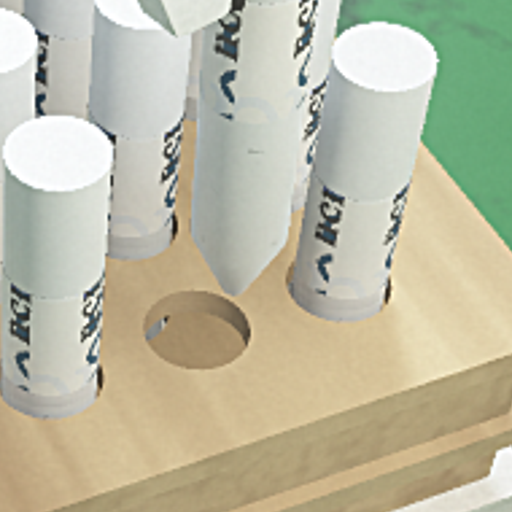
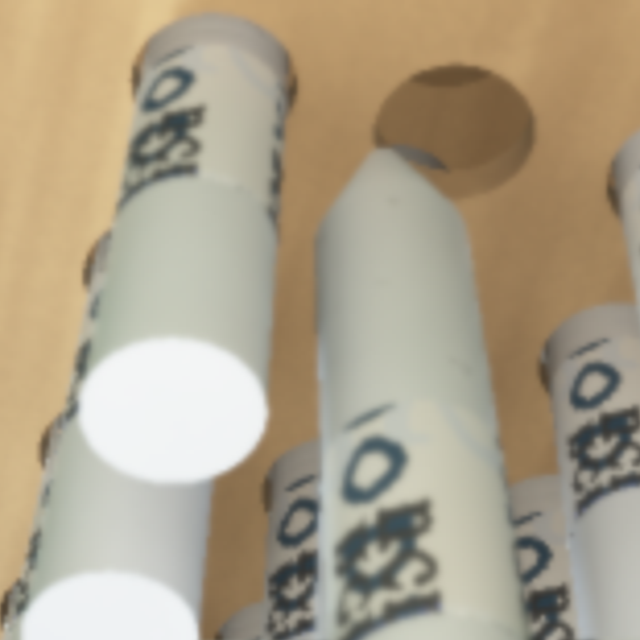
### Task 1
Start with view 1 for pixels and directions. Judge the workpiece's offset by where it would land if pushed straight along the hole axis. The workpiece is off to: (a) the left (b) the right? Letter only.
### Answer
b
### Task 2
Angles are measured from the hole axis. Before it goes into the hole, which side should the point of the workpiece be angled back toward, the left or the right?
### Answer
It should be angled back toward the left.
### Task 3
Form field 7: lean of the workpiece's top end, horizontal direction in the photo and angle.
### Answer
Left, 2°
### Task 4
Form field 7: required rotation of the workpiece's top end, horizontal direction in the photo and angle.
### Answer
Right, 2°
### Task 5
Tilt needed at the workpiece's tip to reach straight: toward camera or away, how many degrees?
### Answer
Toward, 2°
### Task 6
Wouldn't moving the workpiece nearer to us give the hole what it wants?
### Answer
Yes
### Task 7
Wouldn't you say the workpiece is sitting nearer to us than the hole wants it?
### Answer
No
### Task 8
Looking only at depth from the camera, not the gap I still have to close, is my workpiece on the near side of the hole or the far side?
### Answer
It's on the far side.
